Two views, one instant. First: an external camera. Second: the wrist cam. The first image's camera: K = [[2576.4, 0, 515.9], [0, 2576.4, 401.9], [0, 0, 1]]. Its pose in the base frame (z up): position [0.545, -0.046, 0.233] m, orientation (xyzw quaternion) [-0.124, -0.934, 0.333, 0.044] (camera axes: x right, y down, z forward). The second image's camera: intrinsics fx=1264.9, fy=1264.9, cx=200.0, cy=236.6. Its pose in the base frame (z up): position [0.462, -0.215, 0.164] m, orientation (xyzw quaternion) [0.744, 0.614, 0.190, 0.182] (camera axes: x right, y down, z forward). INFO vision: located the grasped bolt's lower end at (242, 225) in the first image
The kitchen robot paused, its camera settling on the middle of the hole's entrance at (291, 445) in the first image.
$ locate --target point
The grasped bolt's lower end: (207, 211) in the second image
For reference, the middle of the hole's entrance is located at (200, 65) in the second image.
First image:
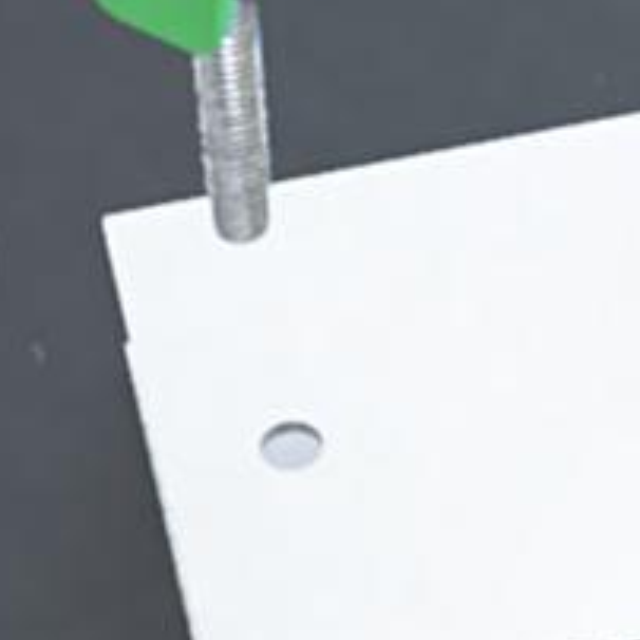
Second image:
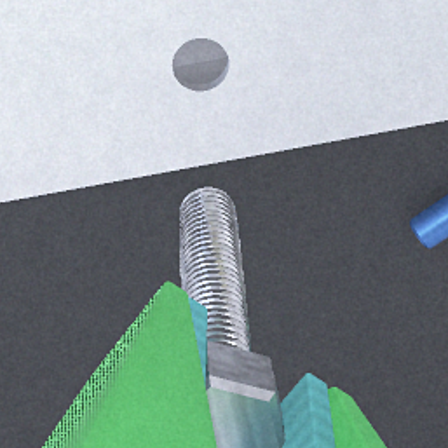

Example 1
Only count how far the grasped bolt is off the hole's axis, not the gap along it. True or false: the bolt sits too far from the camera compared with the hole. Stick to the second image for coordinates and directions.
True
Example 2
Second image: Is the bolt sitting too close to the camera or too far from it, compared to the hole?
Too far
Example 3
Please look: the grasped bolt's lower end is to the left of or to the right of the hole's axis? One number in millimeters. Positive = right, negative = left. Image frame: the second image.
-2
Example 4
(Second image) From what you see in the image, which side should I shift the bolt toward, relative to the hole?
The right
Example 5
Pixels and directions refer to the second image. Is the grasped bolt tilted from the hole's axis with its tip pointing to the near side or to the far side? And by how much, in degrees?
Far side, 1°
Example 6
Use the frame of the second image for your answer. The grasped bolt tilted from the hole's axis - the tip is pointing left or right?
Right
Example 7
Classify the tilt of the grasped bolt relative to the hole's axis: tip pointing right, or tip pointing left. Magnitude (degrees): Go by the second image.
Right, 2°
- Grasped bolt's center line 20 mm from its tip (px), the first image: (228, 70)
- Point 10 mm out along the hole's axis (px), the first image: (285, 386)
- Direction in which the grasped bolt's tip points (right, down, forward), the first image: [-0.02, 0.66, 0.75]
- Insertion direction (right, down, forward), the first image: [0.00, 0.63, 0.77]
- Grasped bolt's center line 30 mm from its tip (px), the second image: (219, 380)
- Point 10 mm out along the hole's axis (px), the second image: (205, 97)
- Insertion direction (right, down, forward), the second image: [-0.06, -0.50, 0.86]
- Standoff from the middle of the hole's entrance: 33 mm
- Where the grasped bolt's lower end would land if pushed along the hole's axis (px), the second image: (190, 83)
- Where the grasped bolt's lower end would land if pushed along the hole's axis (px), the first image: (268, 438)
